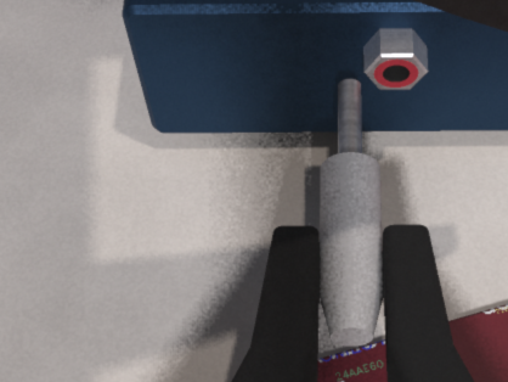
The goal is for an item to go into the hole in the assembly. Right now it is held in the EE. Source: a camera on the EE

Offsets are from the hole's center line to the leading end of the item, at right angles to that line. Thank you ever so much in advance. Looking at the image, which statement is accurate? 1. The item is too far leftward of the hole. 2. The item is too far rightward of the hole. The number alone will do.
1
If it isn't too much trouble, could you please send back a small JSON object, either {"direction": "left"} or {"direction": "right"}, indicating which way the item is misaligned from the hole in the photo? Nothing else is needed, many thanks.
{"direction": "left"}
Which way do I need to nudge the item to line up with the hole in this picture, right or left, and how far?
Right, 8 mm
